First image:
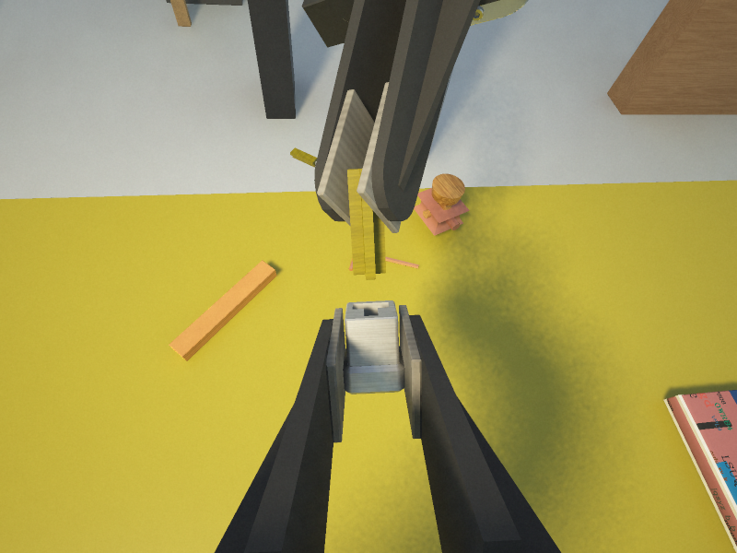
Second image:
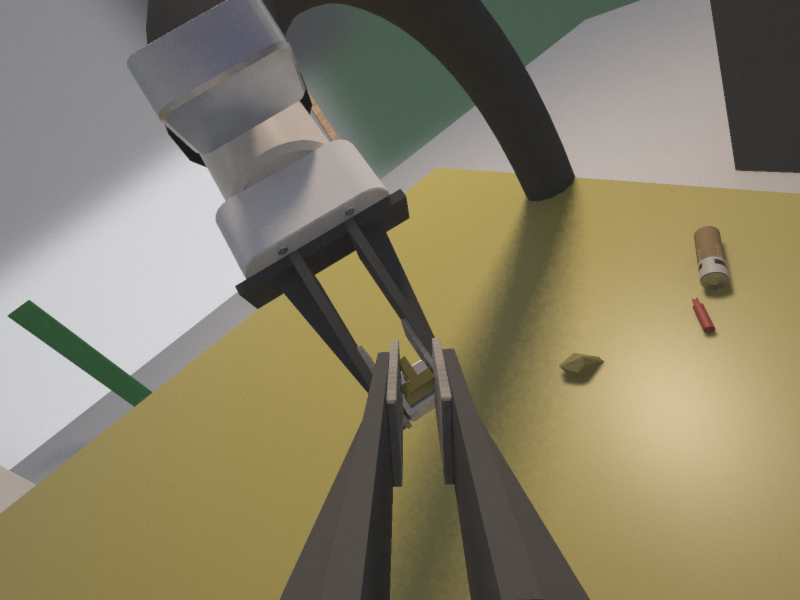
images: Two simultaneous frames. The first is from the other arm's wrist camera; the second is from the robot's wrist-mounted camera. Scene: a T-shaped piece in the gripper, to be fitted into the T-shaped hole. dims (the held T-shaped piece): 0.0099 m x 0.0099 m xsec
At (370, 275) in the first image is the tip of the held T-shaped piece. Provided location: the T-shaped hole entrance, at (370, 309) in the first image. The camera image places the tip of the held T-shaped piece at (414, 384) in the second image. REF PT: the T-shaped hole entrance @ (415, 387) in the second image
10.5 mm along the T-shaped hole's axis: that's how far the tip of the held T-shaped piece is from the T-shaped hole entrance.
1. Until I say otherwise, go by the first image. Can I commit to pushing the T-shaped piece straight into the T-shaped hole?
No. Roll the T-shaped piece 2 degrees clockwise, as seen from its rear end. Then push it straight in.
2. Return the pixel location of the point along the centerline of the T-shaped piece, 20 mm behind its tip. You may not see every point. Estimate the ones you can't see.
(366, 207)
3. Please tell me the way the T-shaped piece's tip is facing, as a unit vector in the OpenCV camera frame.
[0.05, 0.96, 0.26]
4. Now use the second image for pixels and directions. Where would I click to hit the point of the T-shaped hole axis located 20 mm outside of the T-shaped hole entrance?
(413, 380)
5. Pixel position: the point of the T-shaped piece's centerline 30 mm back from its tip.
(410, 373)
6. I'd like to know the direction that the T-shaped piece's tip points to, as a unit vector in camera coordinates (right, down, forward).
[0.07, 0.30, 0.95]
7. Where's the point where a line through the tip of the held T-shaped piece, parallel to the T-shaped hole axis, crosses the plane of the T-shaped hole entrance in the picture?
(415, 388)
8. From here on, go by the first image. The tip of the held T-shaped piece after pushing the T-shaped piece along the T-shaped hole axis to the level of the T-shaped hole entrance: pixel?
(371, 308)
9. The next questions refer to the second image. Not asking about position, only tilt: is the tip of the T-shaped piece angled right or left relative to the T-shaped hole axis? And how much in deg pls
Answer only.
0 degrees
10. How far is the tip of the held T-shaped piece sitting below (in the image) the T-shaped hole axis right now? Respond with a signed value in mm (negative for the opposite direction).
0
